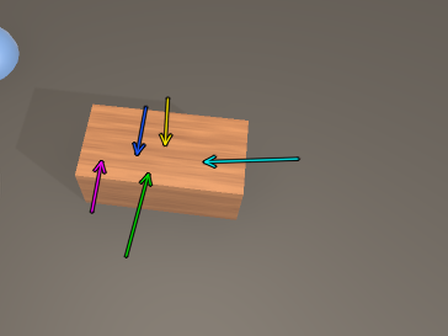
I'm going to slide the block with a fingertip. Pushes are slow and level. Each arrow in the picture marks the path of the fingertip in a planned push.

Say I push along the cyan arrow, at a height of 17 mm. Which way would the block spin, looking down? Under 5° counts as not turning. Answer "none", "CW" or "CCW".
none
